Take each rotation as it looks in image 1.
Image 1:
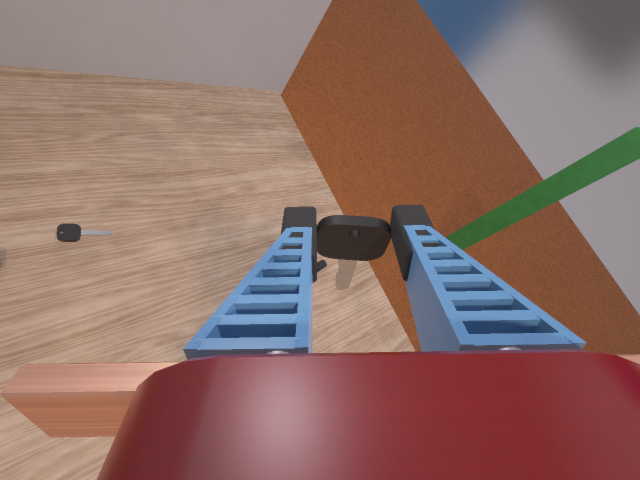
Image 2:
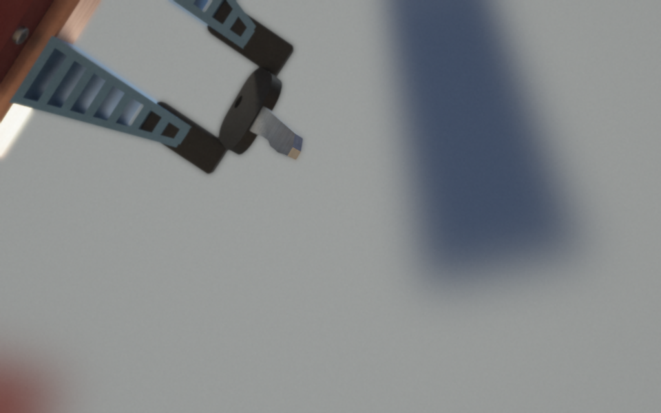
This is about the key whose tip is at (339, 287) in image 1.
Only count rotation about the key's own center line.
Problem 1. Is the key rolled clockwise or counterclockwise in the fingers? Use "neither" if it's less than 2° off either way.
Clockwise
